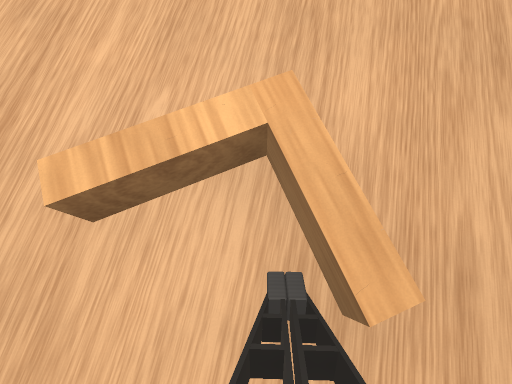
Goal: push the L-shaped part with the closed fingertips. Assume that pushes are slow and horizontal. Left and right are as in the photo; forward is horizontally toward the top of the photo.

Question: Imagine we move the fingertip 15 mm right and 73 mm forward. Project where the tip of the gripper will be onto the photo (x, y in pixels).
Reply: [307, 136]

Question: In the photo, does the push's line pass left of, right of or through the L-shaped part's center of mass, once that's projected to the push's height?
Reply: Right of it

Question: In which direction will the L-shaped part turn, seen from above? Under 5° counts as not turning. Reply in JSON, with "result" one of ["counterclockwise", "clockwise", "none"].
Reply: {"result": "counterclockwise"}

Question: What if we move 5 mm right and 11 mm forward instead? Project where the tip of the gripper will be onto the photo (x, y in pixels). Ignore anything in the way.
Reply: [293, 256]

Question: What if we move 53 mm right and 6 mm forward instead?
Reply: [401, 267]

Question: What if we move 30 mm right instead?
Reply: [353, 281]
